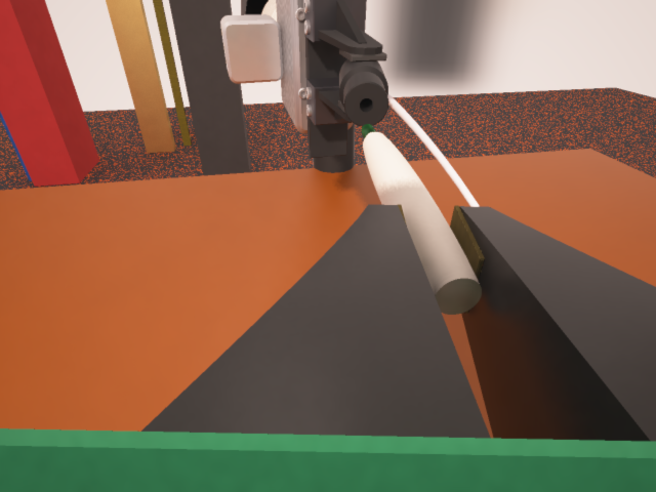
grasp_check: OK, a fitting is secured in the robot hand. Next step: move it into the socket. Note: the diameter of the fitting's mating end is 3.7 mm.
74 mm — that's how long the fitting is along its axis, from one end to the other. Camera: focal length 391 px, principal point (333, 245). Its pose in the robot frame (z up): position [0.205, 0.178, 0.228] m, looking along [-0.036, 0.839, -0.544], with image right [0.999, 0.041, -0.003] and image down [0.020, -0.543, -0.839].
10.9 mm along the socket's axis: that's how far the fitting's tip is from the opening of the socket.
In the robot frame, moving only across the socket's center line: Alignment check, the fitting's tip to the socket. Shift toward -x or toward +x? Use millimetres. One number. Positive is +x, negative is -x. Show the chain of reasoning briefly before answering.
Move to the right ≈ 1.1 mm, along [0.97, 0.02, 0.22]
Move further from the camera ≈ -3.8 mm, along [0.22, 0.05, -0.97]
x: 1.1 × 0.97 + -3.8 × 0.22 = 0.2 mm
Final answer: 0.2

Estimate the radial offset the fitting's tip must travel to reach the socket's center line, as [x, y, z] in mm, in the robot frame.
[0.2, -0.2, 3.9]

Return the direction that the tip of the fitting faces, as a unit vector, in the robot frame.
[-0.14, 0.99, 0.02]

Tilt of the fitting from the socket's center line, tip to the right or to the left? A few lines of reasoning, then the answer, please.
Tip at (367, 129)
50 mm back along its center line: (412, 212)
If it were straight, that would be at (382, 220)
The difference has a component of 30.4 px to the right
At about 5.34 px/mm, that's 30.4 / 5.34 = 5.7 mm
Its tail end leans asin(5.7 / 50) = 7° that way, so its tip points to the left
Final answer: Left

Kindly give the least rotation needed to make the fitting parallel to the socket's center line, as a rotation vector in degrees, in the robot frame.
[2, 0, -6]

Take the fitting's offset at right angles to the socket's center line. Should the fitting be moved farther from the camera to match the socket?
No

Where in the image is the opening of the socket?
(366, 105)

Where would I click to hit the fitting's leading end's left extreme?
(361, 131)

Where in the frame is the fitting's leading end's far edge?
(368, 135)

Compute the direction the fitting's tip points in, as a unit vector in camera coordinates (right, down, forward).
[-0.10, -0.56, 0.82]

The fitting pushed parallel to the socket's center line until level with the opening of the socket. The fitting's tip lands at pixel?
(365, 118)
